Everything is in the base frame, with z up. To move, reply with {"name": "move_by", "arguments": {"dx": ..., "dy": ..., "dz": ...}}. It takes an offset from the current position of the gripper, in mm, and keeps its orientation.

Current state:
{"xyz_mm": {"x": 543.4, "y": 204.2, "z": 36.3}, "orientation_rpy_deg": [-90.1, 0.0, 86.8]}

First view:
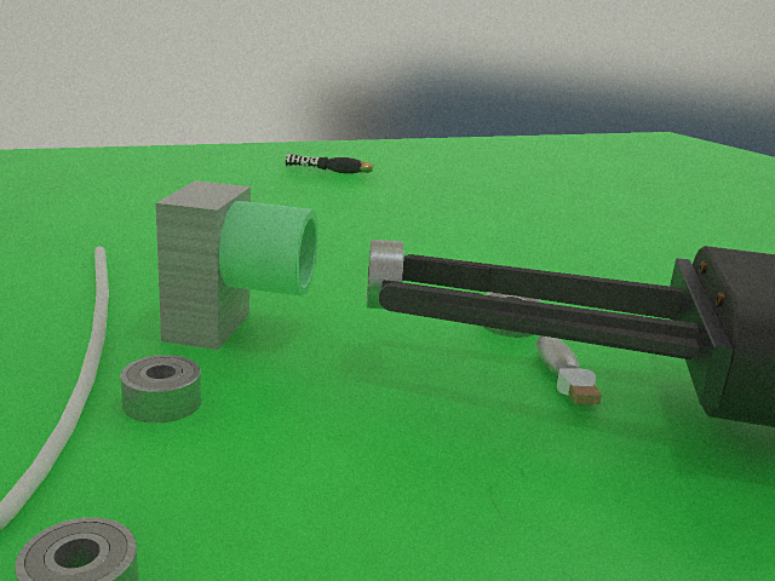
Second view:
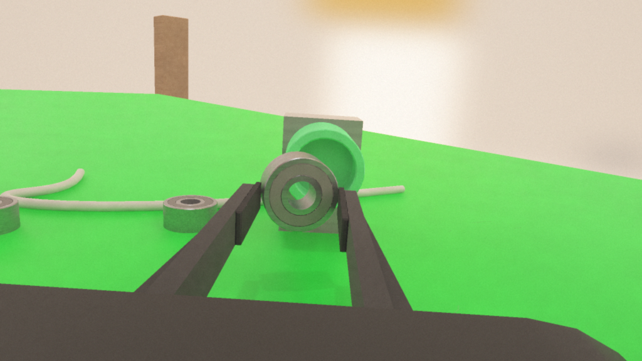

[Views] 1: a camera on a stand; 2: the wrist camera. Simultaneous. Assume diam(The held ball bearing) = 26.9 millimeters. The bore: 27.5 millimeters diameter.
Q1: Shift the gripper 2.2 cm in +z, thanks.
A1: {"name": "move_by", "arguments": {"dx": 0.0, "dy": 0.0, "dz": 22.0}}
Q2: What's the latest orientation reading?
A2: [-90.1, 0.0, 86.8]
